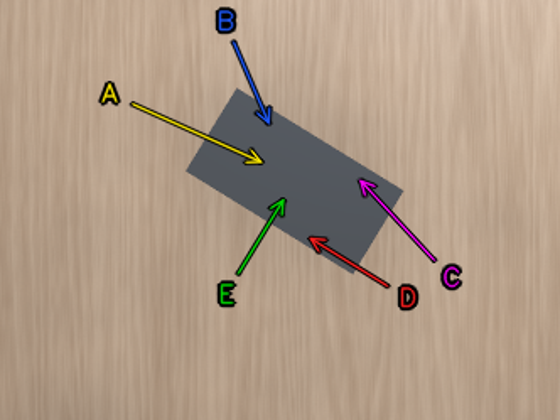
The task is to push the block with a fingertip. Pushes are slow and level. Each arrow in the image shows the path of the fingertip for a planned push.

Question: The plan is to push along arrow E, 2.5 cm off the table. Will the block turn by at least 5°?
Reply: No
